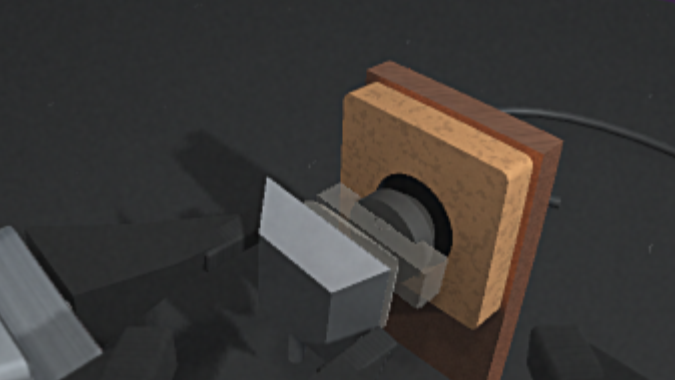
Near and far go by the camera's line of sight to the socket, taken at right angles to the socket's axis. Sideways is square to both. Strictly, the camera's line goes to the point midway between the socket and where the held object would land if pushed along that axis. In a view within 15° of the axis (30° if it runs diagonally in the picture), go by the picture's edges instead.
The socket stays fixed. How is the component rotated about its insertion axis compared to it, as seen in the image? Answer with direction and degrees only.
clockwise 5 degrees
